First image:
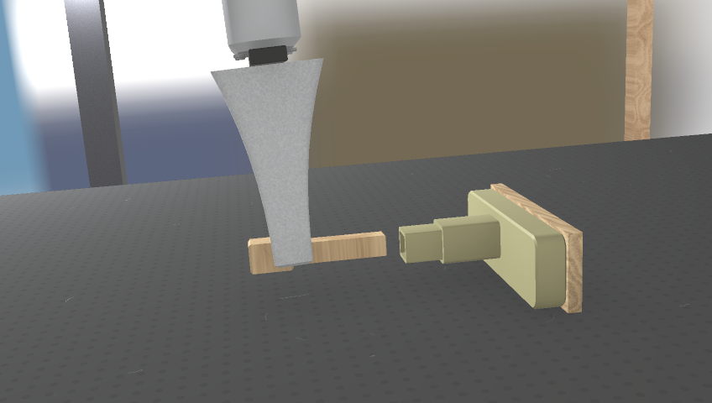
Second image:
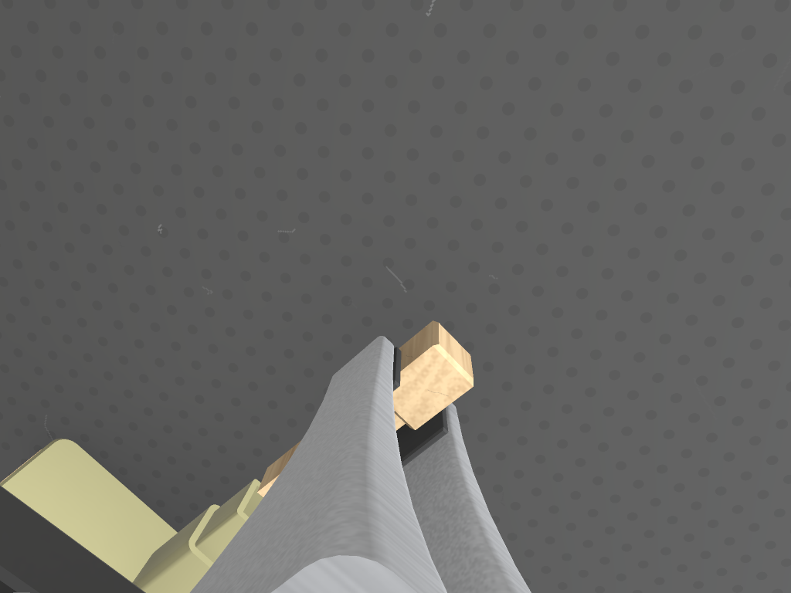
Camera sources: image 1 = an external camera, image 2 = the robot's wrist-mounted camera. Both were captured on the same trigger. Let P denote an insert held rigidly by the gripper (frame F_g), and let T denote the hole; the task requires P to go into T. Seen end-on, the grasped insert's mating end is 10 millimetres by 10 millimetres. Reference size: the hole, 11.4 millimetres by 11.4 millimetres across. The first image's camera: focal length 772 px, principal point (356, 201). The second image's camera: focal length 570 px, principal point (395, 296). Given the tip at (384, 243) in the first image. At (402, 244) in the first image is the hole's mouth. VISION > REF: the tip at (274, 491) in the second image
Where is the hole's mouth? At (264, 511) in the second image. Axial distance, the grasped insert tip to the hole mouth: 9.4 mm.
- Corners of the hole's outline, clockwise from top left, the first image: (399, 230), (404, 236), (405, 259), (400, 252)
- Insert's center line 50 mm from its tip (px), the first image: (280, 253)
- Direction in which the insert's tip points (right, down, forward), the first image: [0.99, -0.09, 0.13]
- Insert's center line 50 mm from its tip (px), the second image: (410, 385)
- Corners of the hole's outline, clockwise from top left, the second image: (257, 485), (285, 511), (273, 539), (243, 511)
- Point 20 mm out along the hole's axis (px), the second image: (313, 473)
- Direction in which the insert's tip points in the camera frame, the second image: [-0.73, 0.62, 0.29]
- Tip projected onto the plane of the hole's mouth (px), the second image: (252, 509)
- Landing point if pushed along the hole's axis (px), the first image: (403, 241)
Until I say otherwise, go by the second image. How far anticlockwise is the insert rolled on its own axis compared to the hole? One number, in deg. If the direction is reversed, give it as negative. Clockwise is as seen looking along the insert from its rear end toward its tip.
4
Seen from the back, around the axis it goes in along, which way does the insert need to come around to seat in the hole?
Clockwise
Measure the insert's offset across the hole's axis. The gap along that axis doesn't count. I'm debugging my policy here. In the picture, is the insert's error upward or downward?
Upward
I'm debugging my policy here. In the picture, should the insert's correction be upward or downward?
Downward
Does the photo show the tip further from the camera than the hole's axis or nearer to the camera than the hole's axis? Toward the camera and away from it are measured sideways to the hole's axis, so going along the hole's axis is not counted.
Nearer
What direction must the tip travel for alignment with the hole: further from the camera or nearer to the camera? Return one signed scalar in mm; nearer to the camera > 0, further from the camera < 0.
-3.8
